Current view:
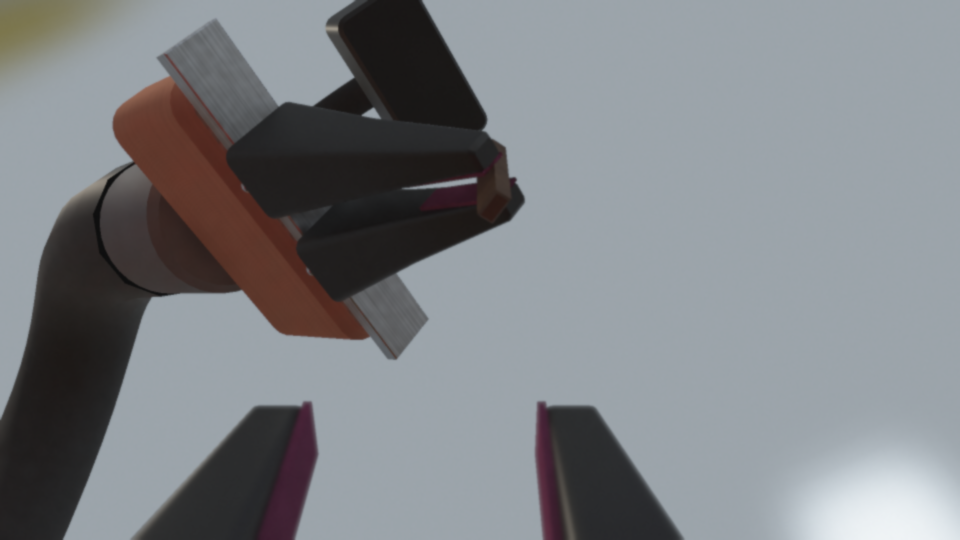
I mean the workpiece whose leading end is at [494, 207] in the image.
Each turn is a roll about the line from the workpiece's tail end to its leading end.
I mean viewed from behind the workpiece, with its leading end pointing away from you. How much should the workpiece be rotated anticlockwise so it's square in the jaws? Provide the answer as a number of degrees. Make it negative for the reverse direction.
27
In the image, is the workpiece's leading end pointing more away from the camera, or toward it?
Toward
